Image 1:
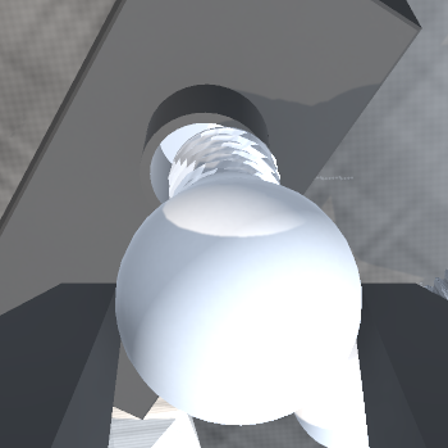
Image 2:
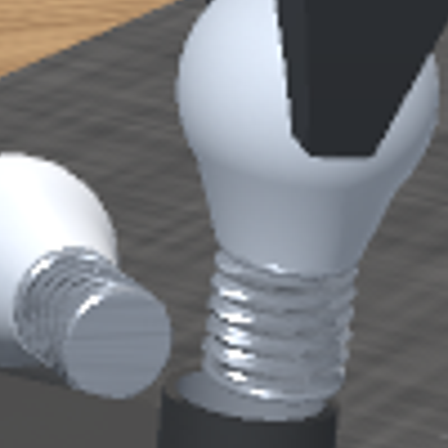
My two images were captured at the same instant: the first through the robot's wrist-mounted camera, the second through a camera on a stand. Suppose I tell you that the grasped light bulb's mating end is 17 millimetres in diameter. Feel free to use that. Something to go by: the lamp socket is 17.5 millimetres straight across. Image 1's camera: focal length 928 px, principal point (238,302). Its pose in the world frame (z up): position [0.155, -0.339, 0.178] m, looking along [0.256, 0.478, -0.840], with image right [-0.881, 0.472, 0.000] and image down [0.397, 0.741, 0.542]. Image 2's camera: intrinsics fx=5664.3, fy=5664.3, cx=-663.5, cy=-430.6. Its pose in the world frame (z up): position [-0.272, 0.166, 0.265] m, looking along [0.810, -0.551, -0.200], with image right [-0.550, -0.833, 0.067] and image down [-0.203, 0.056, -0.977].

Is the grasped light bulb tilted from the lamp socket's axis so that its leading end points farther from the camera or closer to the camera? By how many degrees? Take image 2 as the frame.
4° farther

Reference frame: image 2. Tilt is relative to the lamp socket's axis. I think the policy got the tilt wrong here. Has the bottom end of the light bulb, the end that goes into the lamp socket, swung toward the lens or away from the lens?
away

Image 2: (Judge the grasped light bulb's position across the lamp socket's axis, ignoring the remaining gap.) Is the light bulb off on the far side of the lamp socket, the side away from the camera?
No

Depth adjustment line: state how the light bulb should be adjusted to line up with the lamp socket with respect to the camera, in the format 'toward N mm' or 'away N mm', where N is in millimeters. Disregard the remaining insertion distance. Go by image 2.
away 2.4 mm

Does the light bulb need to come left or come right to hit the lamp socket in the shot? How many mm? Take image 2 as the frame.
Left, 2.2 mm

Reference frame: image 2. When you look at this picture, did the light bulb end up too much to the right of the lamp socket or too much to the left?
right

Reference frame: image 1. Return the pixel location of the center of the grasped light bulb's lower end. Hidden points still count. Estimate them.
(223,175)

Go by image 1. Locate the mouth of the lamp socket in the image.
(205,175)

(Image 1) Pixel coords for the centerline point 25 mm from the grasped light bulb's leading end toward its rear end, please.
(233,256)

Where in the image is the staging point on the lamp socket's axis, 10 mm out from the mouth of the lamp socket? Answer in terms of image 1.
(203,204)

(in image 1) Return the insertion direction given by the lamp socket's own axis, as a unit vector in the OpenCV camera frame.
[0.00, -0.54, 0.84]

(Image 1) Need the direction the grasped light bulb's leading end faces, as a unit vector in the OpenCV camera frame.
[-0.07, -0.54, 0.84]

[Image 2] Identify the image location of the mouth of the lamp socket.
(250,394)

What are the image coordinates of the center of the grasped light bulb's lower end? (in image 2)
(271,377)

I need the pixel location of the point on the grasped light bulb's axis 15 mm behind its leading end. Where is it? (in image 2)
(286,258)

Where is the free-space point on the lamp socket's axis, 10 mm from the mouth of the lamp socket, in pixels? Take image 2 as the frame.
(259,313)

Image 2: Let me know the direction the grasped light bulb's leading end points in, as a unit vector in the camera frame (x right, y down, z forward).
[-0.07, 0.96, 0.26]

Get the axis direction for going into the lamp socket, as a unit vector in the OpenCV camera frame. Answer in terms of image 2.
[-0.07, 0.98, 0.20]

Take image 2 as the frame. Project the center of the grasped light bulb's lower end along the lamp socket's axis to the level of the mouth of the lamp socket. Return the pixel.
(269,403)

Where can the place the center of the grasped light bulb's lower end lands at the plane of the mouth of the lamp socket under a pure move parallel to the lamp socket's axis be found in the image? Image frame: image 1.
(223,166)
